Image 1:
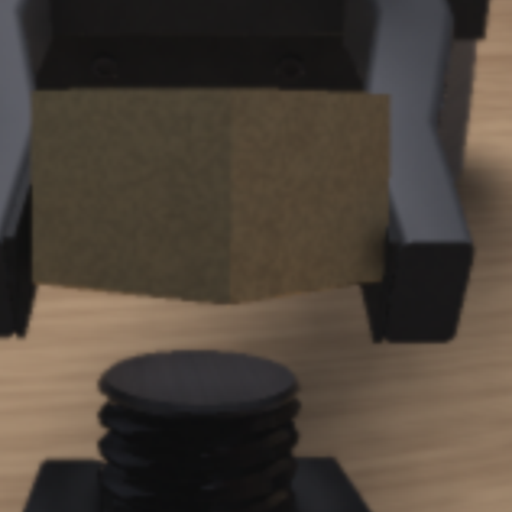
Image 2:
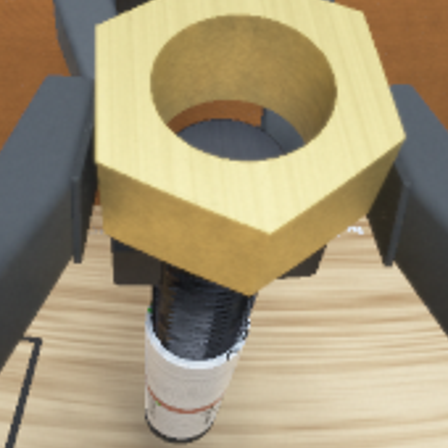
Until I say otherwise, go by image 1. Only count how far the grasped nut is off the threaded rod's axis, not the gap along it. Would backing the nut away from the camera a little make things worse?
Yes
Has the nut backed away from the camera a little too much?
Yes
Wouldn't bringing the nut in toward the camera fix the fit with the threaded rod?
Yes
